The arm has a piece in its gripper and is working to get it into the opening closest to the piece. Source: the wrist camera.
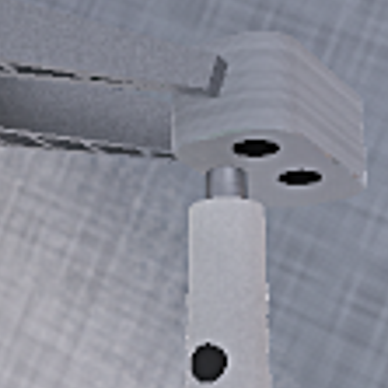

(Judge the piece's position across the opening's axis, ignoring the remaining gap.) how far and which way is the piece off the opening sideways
4.5 mm left

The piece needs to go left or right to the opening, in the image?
Right

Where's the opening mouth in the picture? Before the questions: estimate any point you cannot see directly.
[255, 148]

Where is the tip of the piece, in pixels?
[226, 173]

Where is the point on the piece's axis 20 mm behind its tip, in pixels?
[227, 305]

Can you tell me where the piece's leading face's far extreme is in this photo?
[226, 180]

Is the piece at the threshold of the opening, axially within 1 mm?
no

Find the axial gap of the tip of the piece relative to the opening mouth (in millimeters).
4.0

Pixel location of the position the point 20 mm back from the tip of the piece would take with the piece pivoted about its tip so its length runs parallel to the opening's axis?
[227, 305]

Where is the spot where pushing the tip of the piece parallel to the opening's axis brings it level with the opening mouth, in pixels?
[226, 148]
